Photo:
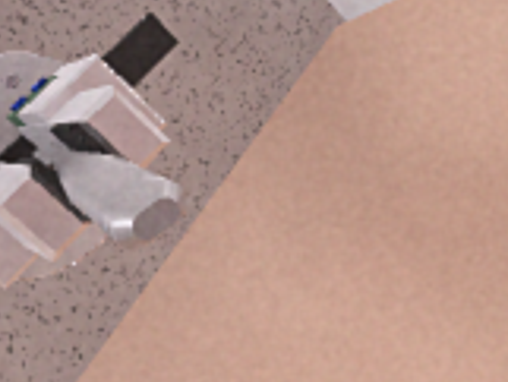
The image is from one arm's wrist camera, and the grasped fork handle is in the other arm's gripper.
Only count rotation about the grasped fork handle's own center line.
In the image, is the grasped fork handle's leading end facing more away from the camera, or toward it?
Toward
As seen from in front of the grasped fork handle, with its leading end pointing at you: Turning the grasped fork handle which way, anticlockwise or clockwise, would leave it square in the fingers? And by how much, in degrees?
8.6 deg anticlockwise
